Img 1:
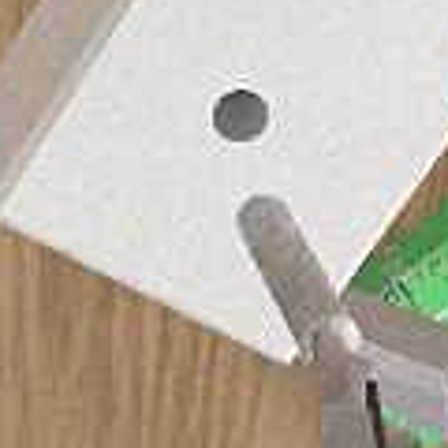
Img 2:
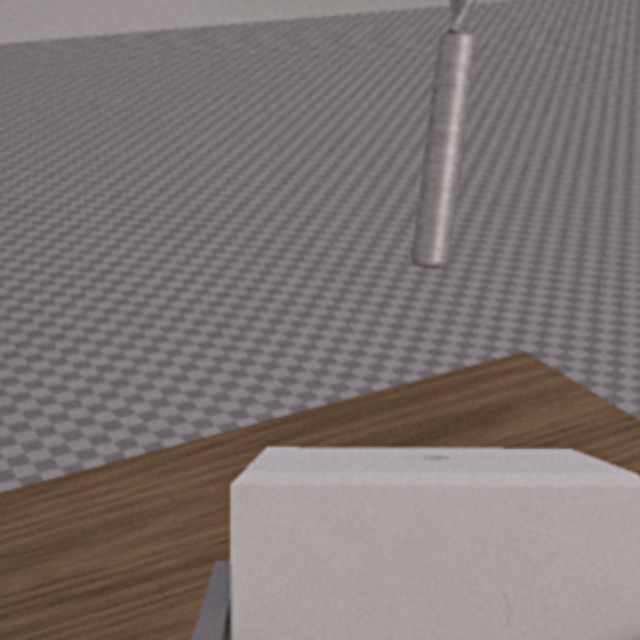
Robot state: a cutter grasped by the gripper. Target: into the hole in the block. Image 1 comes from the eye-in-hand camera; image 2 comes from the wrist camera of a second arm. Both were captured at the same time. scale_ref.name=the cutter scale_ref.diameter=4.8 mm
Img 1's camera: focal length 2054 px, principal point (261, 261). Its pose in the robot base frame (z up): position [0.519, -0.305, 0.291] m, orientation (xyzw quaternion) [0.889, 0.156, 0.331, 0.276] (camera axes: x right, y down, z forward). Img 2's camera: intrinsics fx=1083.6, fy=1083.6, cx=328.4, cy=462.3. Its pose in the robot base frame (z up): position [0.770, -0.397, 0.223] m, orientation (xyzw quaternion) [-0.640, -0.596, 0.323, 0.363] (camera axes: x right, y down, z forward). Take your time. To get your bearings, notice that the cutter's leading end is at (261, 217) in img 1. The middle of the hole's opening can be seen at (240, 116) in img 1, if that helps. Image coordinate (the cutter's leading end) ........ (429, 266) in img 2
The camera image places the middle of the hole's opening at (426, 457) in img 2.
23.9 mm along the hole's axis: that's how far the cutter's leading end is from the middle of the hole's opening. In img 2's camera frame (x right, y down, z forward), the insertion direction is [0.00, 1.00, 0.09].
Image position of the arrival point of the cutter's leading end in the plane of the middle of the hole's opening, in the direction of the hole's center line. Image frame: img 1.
(230, 109)

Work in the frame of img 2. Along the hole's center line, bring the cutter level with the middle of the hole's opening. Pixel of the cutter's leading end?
(427, 456)

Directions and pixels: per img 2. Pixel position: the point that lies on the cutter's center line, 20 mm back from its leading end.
(450, 104)

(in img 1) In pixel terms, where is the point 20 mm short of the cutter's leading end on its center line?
(309, 304)

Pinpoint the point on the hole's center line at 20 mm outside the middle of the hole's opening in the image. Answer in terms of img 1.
(267, 204)

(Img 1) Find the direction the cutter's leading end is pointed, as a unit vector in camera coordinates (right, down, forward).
[-0.19, -0.37, 0.91]

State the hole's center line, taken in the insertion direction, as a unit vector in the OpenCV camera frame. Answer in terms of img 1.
[-0.13, -0.47, 0.87]

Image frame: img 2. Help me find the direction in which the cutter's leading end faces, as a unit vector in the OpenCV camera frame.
[-0.12, 0.99, 0.09]

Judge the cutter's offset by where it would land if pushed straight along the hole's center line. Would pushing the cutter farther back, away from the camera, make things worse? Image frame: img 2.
Yes

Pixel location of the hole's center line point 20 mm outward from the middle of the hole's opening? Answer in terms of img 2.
(428, 297)

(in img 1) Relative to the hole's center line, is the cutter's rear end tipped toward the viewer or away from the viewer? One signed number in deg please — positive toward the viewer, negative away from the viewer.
4.6

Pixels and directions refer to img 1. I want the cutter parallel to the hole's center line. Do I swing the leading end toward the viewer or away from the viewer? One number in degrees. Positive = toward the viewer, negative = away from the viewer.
4.6
